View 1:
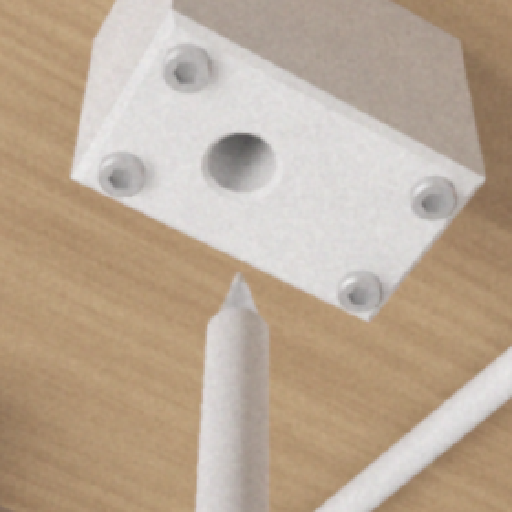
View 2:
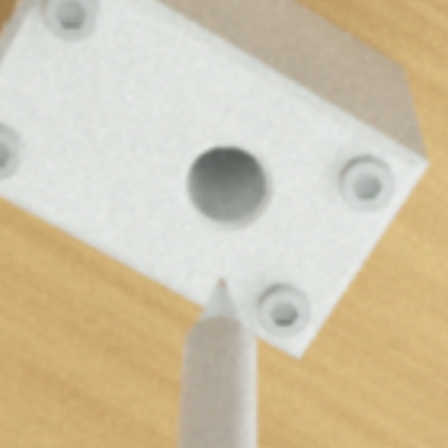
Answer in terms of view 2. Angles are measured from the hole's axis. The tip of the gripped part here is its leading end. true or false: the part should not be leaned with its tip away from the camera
false

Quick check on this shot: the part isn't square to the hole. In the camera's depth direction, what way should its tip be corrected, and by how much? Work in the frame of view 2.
Away from the camera, 6.6°

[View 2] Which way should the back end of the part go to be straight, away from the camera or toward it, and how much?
Toward the camera, 6.6 degrees.

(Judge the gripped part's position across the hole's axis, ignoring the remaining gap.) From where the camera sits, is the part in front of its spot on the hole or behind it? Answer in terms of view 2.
behind
